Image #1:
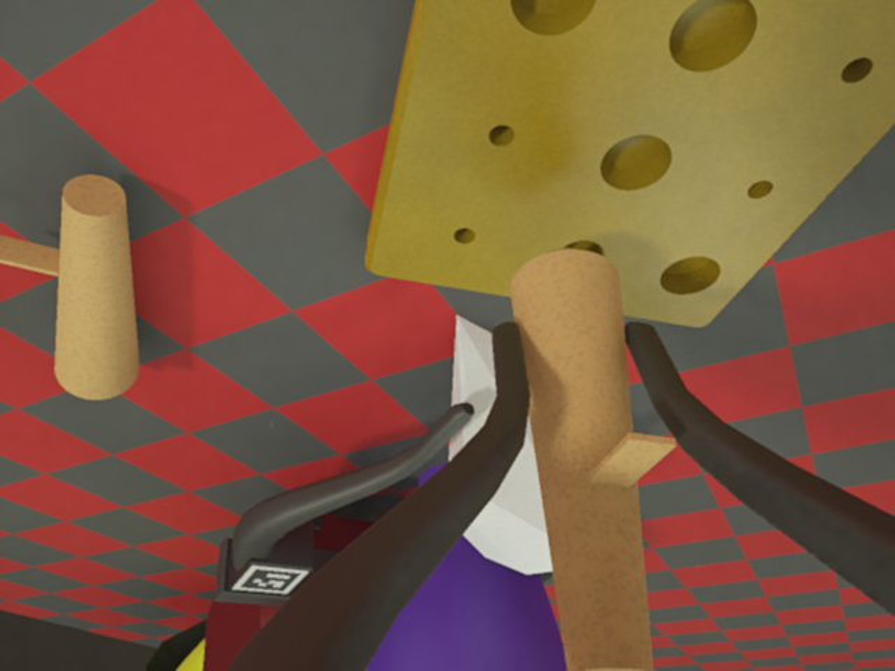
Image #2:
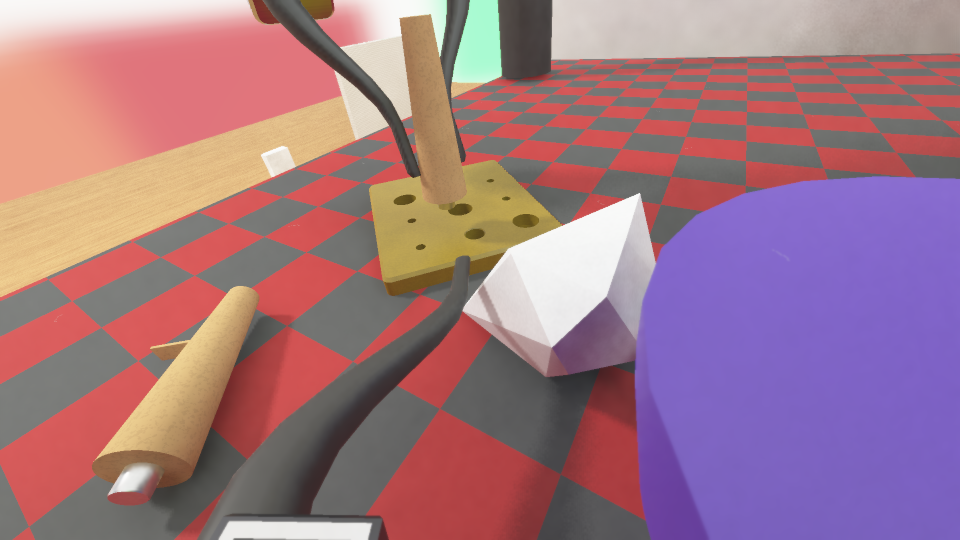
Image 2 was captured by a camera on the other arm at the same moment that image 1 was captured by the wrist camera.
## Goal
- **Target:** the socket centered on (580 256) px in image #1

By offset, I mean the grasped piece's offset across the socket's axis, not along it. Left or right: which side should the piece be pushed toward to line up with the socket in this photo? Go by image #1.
right
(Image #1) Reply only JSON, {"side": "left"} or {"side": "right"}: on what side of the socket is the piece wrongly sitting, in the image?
{"side": "left"}
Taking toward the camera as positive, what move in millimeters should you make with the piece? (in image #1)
-11 mm
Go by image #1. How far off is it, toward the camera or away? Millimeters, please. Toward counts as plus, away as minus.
+11 mm
